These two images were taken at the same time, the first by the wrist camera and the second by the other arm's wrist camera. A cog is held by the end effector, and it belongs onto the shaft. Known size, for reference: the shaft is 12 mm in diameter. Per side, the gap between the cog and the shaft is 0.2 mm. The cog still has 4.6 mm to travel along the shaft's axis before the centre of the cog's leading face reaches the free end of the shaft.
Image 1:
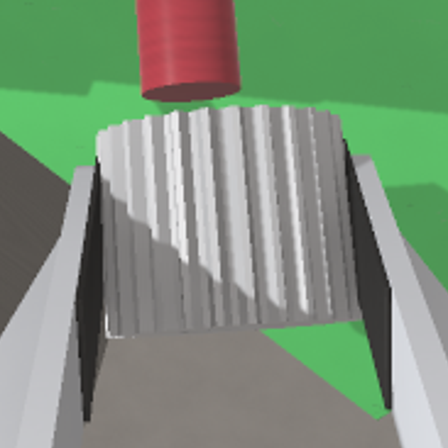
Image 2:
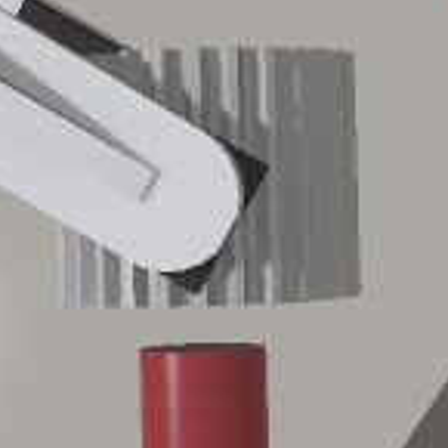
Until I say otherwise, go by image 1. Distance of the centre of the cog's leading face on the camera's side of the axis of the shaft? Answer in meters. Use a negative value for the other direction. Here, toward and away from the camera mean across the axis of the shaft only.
-0.0002
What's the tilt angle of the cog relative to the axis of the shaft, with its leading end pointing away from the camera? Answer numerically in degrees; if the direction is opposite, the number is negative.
0.0
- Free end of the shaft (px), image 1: (191, 92)
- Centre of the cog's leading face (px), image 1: (218, 128)
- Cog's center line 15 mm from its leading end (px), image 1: (228, 257)
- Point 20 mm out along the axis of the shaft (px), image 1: (203, 262)
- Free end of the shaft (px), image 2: (202, 348)
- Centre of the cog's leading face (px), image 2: (209, 297)
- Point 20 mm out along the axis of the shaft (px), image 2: (196, 137)
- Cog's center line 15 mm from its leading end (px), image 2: (205, 142)
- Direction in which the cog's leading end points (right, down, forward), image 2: [0.03, 1.00, -0.01]
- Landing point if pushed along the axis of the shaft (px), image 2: (211, 345)
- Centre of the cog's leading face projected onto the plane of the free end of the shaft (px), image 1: (215, 90)
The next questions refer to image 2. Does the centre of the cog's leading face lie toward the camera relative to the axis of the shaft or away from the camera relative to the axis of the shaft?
Away
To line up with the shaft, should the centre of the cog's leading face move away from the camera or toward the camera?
Toward
